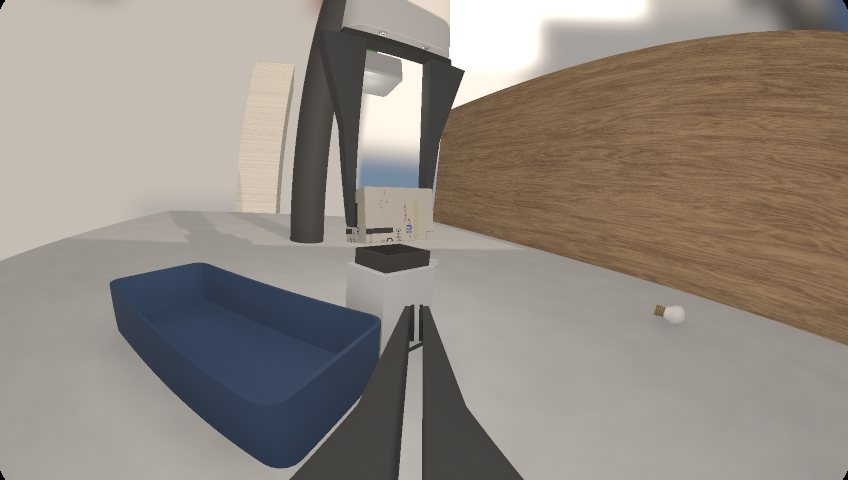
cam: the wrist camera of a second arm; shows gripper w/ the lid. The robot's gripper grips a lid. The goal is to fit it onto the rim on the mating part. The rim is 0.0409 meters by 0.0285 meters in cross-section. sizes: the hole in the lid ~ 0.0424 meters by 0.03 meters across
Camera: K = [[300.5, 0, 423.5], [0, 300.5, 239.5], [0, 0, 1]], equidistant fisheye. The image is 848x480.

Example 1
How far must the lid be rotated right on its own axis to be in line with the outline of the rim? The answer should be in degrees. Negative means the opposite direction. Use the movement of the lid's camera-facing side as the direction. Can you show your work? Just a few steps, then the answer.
Across its bottom, its midline runs from (355, 242) to (419, 238)
Matched to the rim, that would run from (361, 243) to (412, 238)
So it's rolled about 17° left
Answer: 17

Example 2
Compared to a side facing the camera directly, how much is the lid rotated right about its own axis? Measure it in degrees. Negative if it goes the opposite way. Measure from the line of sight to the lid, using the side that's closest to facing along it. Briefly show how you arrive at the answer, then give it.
Across its bottom, its midline runs from (355, 242) to (419, 238)
Square to the camera, that would run from (353, 241) to (424, 238)
So it's rolled about 27° right
Answer: 27

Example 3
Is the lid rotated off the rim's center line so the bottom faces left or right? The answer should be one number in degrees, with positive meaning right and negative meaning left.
7

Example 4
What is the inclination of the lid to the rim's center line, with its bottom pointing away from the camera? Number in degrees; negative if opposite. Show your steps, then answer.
If it were straight, the lid would be seen about 81° from end-on
It's seen about 87° from end-on
Its tail end leans 87 - 81 = 6° away from the camera, so its bottom points towards the camera
Answer: -6

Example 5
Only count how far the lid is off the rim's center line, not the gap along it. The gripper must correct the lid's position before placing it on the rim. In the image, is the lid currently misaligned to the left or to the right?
To the left

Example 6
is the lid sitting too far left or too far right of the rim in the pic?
too far left

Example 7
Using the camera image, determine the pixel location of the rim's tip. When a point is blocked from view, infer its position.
(394, 249)

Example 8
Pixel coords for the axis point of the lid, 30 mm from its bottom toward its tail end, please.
(387, 194)

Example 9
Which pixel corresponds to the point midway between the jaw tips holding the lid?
(388, 226)

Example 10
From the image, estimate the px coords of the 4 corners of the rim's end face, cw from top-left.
(355, 247), (399, 243), (430, 250), (386, 256)

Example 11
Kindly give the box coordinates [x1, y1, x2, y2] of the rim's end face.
[355, 243, 430, 256]

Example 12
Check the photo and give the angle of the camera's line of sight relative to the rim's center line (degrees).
80°

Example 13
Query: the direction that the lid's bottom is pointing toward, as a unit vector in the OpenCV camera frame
[0.04, 1.00, 0.05]

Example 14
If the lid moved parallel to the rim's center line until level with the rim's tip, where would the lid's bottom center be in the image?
(388, 248)
